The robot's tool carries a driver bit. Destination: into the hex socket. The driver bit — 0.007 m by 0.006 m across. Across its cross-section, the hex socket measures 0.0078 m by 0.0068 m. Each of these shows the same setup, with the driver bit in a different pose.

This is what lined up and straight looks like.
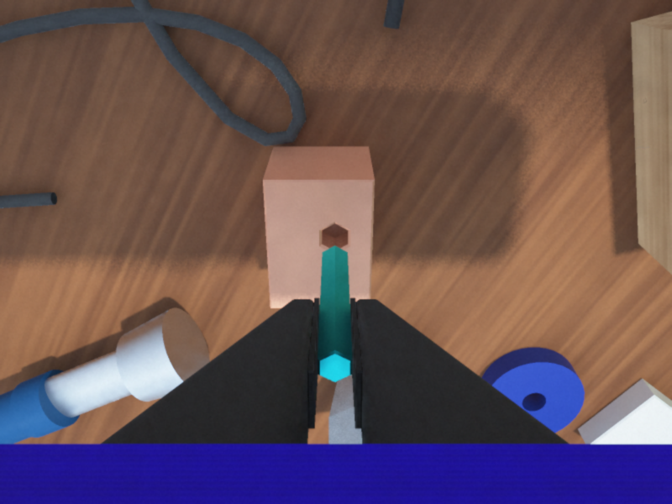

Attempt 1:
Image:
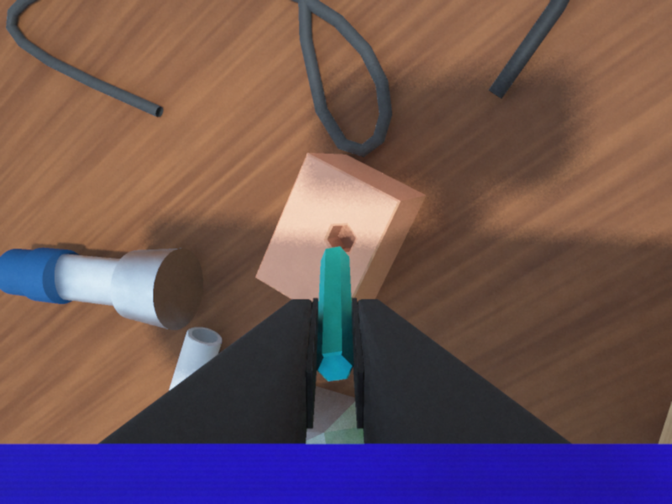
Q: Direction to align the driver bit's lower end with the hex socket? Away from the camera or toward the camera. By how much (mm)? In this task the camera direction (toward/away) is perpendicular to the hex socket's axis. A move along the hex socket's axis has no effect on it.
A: Away, 0.7 mm
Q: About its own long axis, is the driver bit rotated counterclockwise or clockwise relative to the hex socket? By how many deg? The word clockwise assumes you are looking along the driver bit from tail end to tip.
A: Counterclockwise, 2°

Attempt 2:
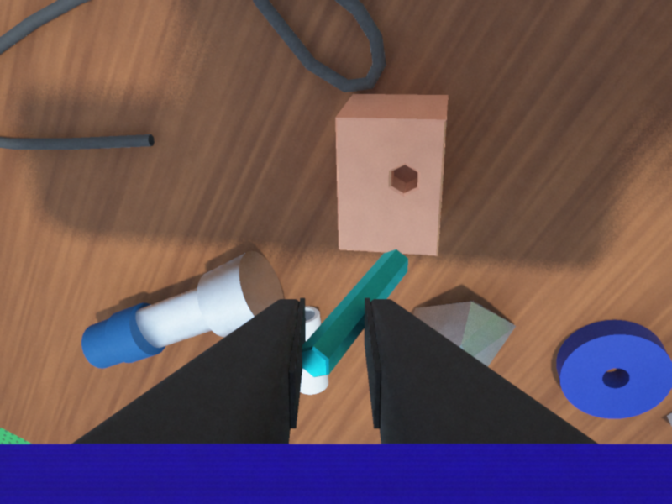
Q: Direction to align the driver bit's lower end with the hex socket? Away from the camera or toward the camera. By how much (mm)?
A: Toward, 12.3 mm
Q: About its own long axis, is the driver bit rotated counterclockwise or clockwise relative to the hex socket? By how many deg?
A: Clockwise, 1°

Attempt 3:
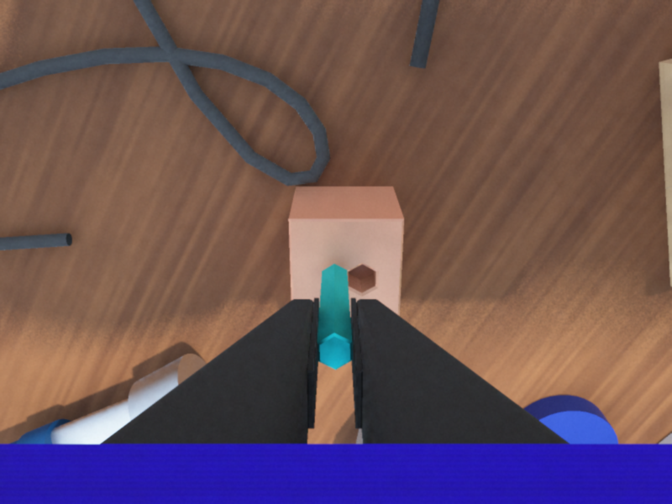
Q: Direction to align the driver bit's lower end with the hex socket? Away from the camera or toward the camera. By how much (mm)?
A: Away, 2.0 mm
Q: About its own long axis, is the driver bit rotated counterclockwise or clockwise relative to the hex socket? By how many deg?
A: Counterclockwise, 2°

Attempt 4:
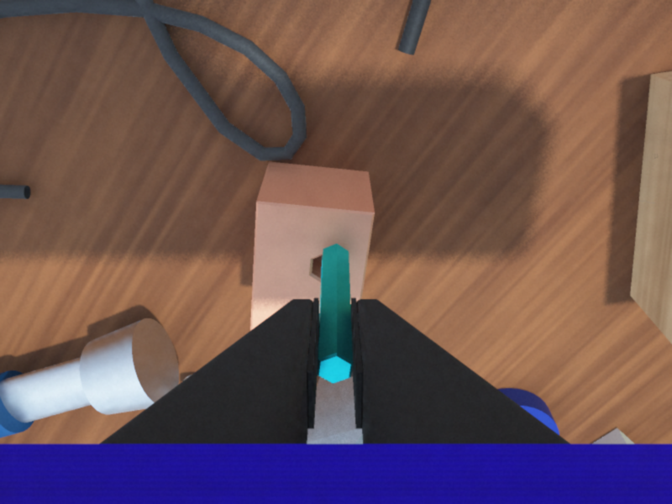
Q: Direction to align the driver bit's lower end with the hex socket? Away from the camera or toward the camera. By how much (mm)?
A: Away, 3.9 mm
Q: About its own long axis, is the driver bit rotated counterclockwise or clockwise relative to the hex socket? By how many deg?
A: 0°
